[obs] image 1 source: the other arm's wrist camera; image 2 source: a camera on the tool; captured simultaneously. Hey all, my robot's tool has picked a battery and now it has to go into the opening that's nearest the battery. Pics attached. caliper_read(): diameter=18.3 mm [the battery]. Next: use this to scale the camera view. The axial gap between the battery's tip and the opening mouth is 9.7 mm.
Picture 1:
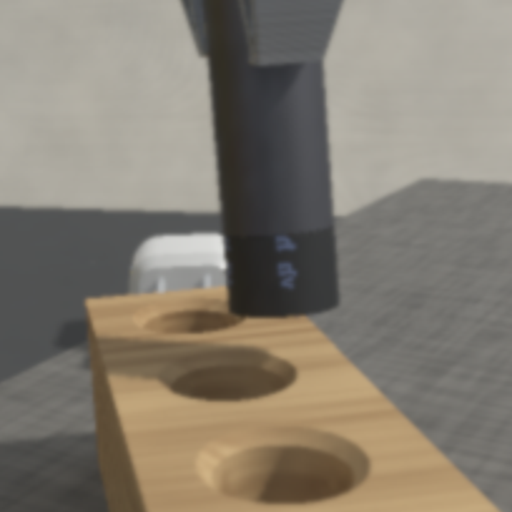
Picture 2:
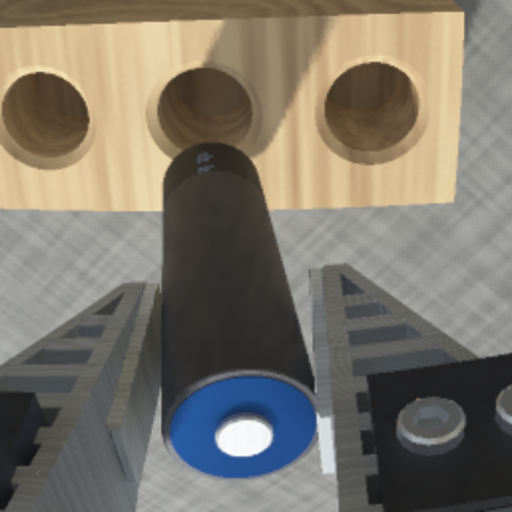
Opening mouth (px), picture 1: (227, 374)
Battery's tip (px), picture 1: (284, 308)
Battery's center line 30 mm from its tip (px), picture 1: (270, 125)
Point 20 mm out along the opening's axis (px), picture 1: (223, 256)
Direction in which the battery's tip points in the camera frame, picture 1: [0.10, 0.99, 0.14]
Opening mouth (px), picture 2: (203, 116)
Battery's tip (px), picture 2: (211, 186)
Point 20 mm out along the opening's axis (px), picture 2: (192, 160)
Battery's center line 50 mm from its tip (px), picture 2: (233, 351)
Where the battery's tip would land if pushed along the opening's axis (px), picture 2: (215, 164)
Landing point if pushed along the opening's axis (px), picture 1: (285, 364)

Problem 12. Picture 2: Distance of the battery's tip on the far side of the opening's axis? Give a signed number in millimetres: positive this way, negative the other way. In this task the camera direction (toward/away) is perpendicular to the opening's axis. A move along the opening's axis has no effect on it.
9.5

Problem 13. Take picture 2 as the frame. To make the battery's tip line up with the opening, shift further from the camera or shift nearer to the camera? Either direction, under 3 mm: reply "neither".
Nearer

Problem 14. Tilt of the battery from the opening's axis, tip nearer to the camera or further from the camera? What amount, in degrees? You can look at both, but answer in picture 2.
Further, 3°

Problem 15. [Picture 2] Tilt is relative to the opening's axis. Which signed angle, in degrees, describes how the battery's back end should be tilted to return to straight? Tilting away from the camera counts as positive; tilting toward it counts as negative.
+3°

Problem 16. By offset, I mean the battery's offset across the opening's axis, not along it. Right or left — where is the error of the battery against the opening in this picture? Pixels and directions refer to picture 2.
Right

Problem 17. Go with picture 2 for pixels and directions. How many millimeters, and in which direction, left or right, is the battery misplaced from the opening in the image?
4.2 mm, right

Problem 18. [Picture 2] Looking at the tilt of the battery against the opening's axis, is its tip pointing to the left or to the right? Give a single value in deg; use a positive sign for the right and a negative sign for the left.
-8

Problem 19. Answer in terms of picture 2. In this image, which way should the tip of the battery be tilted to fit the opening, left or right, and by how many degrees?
Right, 8 degrees
